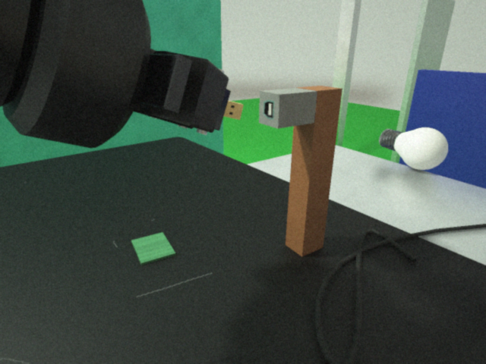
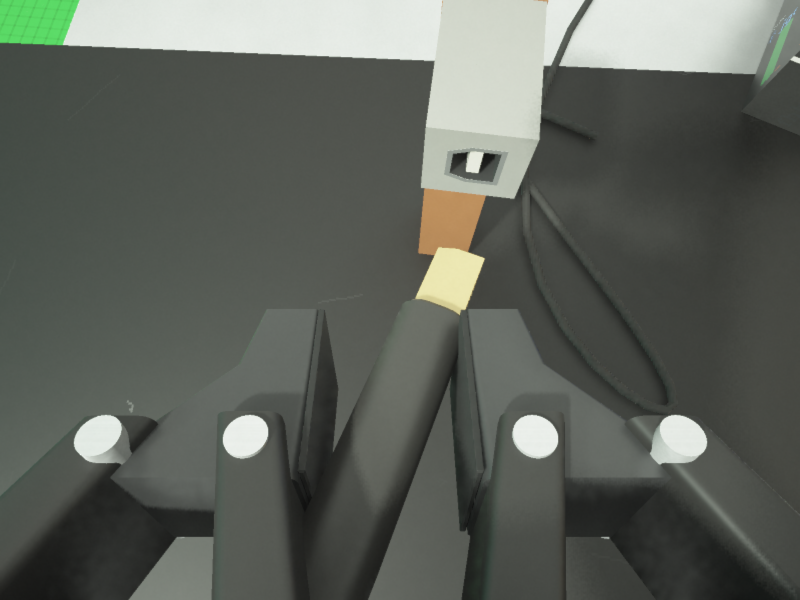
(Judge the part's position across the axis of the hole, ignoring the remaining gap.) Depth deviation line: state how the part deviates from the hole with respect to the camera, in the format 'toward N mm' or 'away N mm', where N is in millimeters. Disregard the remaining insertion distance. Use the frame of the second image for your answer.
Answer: toward 1 mm
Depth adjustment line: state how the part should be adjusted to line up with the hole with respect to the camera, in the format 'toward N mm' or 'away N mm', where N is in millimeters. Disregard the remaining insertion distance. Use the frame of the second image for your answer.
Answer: away 1 mm
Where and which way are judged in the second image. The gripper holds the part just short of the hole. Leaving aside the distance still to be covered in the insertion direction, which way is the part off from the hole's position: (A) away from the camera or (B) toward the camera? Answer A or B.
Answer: B
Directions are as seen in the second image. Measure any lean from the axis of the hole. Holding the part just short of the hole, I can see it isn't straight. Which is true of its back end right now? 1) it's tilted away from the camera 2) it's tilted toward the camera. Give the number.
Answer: 2
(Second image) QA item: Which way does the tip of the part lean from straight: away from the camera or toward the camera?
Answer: The tip leans 17° away from the camera.
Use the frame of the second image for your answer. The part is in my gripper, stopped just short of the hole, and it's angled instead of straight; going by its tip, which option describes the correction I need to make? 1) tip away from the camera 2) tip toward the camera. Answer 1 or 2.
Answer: 2
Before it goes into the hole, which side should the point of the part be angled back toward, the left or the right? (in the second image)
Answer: It should be angled back toward the left.
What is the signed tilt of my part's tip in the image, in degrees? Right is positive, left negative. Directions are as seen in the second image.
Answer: 13°
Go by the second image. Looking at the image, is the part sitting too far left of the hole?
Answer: Yes
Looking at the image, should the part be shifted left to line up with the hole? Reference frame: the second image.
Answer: No
